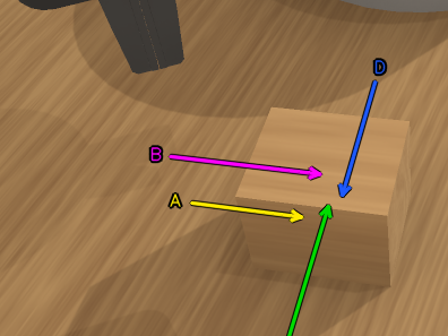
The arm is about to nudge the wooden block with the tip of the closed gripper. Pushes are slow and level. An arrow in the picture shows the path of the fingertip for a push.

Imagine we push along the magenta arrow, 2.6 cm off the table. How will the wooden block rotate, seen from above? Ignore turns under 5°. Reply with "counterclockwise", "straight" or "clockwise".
straight
